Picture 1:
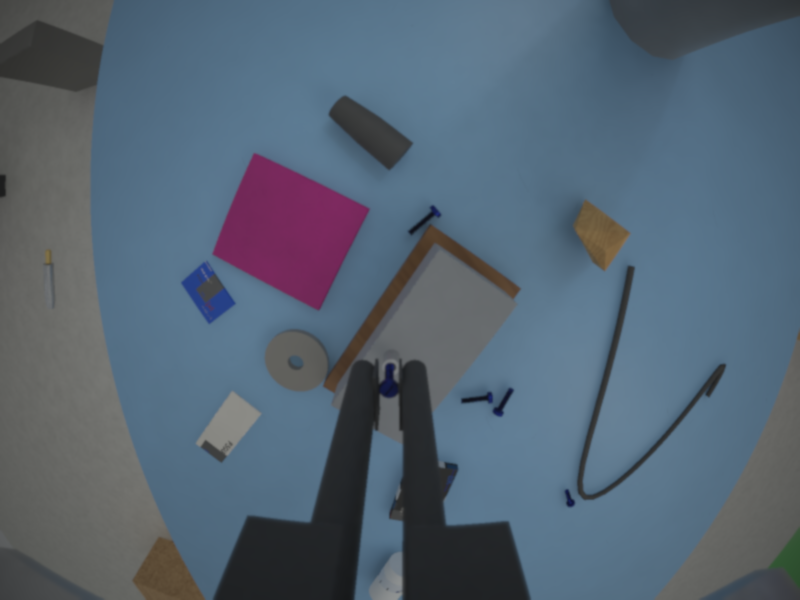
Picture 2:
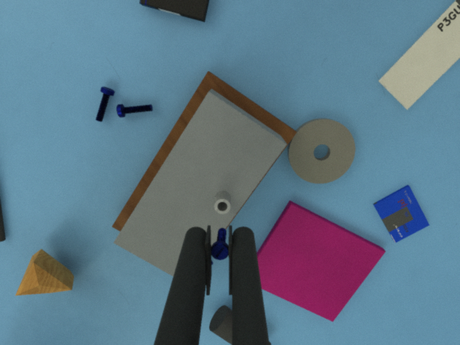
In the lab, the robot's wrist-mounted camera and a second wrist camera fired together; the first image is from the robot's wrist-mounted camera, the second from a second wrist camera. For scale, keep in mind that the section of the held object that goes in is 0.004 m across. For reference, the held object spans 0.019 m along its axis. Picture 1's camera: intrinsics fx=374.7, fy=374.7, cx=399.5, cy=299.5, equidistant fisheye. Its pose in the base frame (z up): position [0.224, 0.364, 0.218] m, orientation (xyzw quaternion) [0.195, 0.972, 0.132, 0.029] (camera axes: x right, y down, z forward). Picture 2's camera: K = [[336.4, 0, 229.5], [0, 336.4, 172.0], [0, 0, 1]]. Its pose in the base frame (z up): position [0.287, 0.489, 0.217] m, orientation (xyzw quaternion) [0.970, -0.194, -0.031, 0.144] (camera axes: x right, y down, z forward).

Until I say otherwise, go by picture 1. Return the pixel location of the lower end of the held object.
[389, 366]
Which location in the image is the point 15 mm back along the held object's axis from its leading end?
[389, 384]
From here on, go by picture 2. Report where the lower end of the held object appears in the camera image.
[222, 231]
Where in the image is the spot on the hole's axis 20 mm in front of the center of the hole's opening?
[221, 224]
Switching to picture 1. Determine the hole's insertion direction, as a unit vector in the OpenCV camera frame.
[0.01, -0.27, 0.96]
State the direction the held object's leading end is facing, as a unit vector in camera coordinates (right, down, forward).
[-0.02, -0.30, 0.95]
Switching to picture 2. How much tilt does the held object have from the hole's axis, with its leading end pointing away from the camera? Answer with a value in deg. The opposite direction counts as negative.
+2
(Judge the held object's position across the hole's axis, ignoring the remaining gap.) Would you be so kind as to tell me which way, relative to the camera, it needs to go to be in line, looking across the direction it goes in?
Toward the camera
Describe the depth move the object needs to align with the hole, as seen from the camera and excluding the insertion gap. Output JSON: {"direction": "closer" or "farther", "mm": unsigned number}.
{"direction": "closer", "mm": 6.8}
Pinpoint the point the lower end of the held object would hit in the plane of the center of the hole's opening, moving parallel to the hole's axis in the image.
[223, 219]
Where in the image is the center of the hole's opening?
[222, 206]
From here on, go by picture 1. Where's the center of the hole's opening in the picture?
[391, 367]
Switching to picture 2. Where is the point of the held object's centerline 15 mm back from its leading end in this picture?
[220, 247]
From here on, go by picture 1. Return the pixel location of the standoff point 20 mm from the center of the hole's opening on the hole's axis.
[389, 388]
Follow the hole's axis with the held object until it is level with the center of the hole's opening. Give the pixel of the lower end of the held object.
[390, 353]
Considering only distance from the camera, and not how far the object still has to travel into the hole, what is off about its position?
It is too close to the camera
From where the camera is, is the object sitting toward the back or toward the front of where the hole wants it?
front
